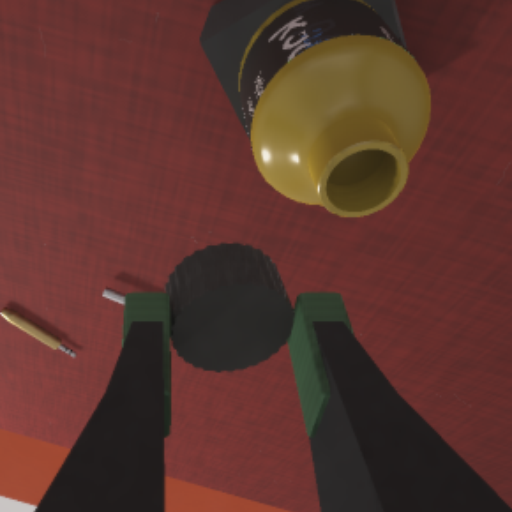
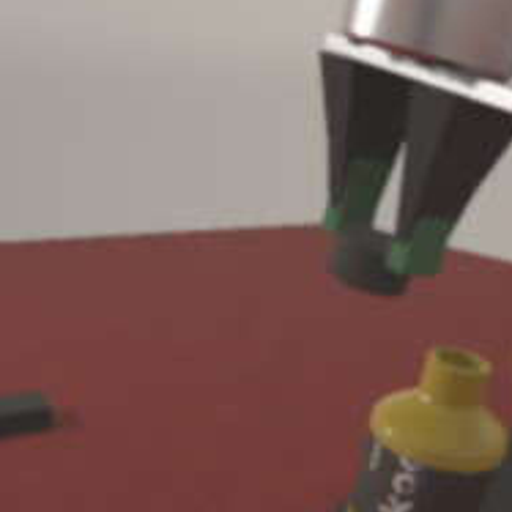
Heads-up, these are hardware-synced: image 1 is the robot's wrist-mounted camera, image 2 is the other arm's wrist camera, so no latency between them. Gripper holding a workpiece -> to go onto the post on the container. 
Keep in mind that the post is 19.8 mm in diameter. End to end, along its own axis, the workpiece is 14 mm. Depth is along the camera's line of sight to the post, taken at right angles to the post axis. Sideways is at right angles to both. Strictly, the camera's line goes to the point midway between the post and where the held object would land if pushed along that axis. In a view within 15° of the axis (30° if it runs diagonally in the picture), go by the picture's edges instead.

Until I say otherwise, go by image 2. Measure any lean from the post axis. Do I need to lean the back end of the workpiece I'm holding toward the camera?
No.
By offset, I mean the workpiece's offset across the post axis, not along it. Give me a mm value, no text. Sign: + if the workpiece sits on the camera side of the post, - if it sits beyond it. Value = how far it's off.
-9.5
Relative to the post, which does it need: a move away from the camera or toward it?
toward
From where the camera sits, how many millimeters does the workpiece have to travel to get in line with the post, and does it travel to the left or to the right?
35.2 mm, to the right
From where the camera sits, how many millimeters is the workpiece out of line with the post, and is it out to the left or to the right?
35.2 mm, to the left
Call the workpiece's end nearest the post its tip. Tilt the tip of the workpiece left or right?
Right
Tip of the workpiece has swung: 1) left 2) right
1
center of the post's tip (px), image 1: x=362, y=182
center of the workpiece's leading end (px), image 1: x=221, y=289
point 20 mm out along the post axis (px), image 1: x=388, y=237
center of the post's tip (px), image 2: x=460, y=359
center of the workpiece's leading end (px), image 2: x=365, y=279
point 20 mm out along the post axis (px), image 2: x=476, y=300
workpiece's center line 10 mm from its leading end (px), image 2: x=376, y=250
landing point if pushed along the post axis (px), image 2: x=354, y=322
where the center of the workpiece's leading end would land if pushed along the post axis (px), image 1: x=217, y=248
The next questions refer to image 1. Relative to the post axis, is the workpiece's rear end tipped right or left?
right
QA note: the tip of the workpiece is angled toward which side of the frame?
Left
